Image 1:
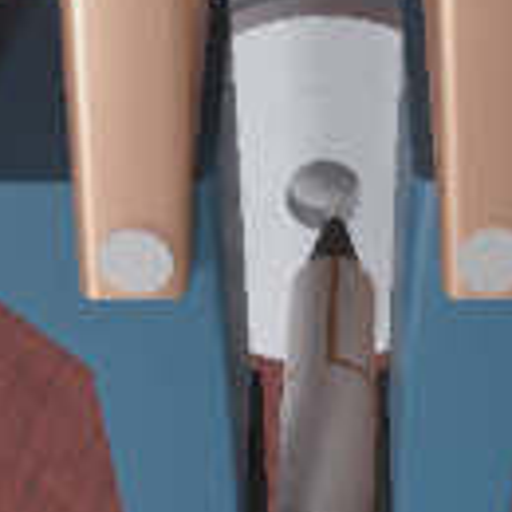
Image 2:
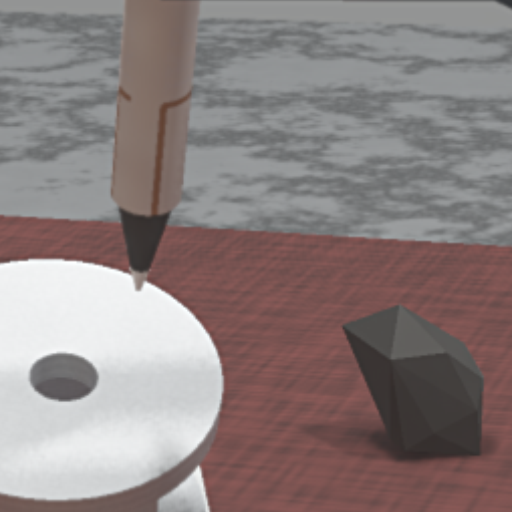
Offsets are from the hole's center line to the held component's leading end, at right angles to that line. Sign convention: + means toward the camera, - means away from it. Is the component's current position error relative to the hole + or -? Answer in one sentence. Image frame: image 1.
The error is +.
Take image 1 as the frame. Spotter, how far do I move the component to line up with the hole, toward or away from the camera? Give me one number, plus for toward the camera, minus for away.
-9.9 mm
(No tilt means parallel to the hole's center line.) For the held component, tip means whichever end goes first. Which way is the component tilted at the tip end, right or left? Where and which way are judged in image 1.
Right
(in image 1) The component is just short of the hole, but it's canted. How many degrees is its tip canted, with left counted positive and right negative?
-3°
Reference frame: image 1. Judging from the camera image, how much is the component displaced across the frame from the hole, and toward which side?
1.4 mm toward the right
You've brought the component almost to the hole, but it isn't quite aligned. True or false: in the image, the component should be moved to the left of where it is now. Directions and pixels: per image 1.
True
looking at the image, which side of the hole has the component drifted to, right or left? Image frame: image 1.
right
